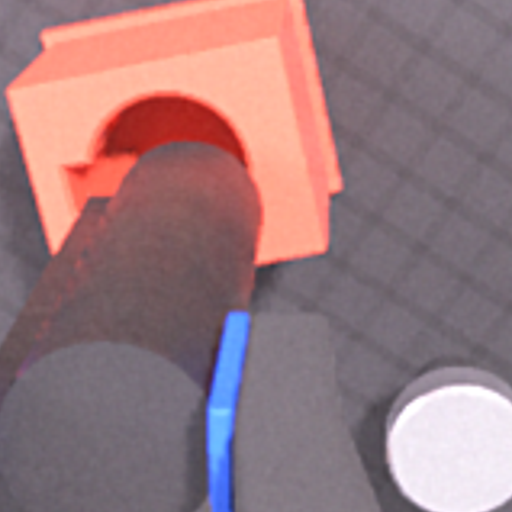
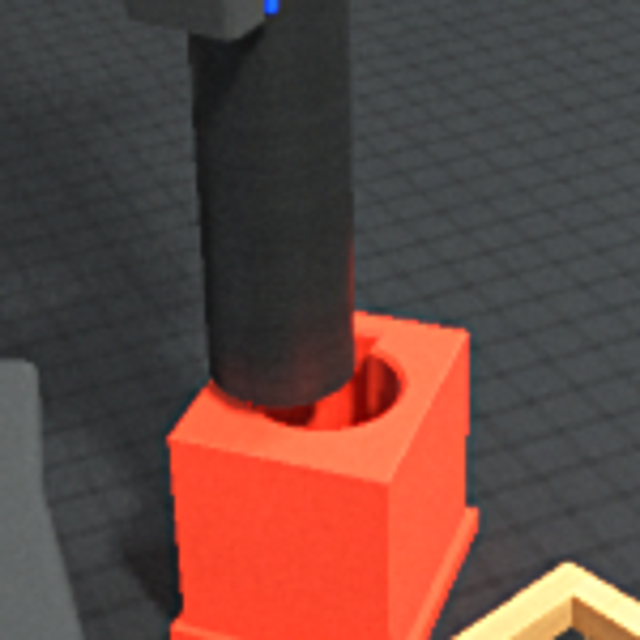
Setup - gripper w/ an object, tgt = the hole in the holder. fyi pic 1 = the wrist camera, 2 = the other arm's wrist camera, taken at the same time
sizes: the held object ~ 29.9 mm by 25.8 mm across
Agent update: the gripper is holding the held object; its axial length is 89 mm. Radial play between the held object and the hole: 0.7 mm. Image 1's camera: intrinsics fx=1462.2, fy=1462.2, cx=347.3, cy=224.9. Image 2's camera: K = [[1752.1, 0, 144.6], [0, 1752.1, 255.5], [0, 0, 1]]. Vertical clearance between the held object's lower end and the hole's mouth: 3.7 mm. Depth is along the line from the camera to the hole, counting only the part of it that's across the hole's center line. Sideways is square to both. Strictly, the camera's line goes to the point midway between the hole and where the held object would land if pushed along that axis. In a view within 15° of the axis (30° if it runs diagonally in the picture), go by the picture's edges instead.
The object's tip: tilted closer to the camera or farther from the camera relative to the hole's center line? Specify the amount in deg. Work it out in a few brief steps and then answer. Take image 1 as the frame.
Tip at [189, 213]
50 mm back along its center line: [151, 321]
If it were straight, that would be at [152, 322]
The difference has a component of 1.5 px closer to the camera
At about 6.64 px/mm, that's 1.5 / 6.64 = 0.2 mm
Its back end leans asin(0.2 / 50) = 0° that way
So: 0°
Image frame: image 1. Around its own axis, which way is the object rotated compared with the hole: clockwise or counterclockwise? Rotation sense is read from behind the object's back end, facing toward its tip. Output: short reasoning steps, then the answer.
Across its tip, its midline runs from [102, 213] to [276, 213]
Matched to the hole, that would run from [104, 230] to [274, 197]
So it's rolled about 11° clockwise
So: Clockwise
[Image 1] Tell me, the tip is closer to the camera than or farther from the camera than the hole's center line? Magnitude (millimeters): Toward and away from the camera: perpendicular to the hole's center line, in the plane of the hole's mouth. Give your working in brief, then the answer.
Image 1: tip at [189, 213], hole at [169, 172]
Image 2: tip at [281, 364], hole at [323, 381]
Let g be the gap along the axis, d the offset away from image 1's camera, and s the offset to the right in image 1
s ≈ 5.7 mm
In image 1 it looks 5.2 mm out along the axis: 0.3 g + 0.95 d - 0.04 s = 5.2
In image 2 it looks 3.2 mm out along the axis: 0.82 g + 0.46 d - 0.34 s = 3.2
Solving: g = 3.7 mm, d = 4.5 mm
So: Farther, 4.5 mm
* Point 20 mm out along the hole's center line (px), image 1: [154, 207]
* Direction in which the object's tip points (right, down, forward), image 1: [0.00, -0.31, 0.95]
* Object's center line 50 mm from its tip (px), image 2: [271, 108]
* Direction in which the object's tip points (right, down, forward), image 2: [0.07, 0.86, 0.51]
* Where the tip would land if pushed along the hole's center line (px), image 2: [282, 382]
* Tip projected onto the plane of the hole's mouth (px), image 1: [191, 207]
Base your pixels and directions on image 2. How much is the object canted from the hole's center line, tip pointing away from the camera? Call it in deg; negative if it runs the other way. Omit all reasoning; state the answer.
0
